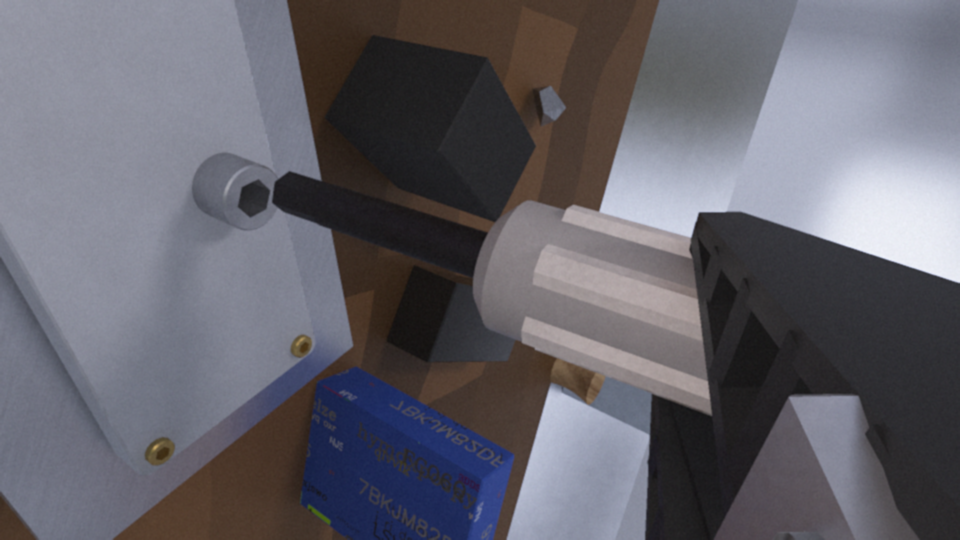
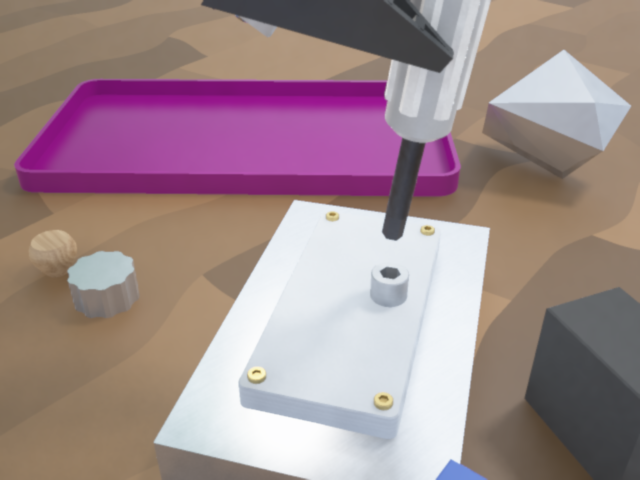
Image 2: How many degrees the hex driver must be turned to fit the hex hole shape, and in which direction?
5° clockwise

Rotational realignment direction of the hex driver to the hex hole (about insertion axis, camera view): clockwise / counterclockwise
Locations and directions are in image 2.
clockwise

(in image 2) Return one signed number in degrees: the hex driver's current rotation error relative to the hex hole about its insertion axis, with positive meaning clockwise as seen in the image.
-5

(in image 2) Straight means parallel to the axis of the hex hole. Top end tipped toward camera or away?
toward

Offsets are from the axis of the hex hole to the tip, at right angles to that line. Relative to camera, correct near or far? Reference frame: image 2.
Near

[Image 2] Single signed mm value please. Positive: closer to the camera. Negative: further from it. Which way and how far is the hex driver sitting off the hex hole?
-6

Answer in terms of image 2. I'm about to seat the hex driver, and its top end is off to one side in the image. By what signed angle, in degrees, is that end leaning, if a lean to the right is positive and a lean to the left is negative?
7°
